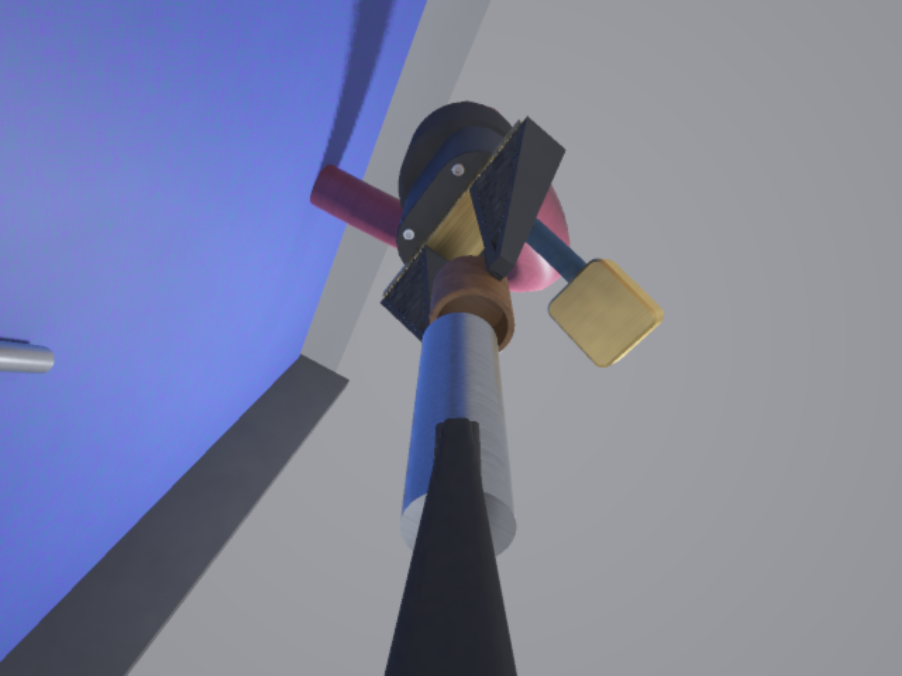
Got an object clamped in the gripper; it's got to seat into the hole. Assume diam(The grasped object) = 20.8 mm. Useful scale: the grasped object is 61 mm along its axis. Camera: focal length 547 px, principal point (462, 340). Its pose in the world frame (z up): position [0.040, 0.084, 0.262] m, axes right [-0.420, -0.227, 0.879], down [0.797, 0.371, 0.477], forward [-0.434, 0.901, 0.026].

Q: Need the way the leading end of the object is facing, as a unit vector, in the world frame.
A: [-0.79, 0.57, -0.23]
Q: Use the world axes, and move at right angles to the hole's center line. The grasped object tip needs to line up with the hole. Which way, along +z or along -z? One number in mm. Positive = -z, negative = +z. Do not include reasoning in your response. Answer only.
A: -3
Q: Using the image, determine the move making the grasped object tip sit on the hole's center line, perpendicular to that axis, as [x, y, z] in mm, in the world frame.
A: [-1.0, 0.0, 3.4]
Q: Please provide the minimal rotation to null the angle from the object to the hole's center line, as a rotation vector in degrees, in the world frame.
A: [0, 0, 0]
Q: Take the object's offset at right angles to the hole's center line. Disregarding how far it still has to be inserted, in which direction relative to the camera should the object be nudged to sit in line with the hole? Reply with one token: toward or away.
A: away
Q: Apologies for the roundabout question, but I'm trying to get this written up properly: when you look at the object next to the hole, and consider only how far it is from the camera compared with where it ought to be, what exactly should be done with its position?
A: Move it farther from the camera
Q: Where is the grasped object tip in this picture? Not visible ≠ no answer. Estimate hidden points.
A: (459, 345)
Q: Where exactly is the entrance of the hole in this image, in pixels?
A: (471, 327)
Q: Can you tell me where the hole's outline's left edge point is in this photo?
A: (435, 327)
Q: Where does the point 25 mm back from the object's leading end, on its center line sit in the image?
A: (459, 402)
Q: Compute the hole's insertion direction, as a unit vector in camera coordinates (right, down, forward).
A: [0.00, -0.52, 0.85]
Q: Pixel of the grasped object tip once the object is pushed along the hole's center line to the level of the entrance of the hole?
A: (460, 324)
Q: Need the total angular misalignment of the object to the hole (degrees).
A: 0.0 degrees
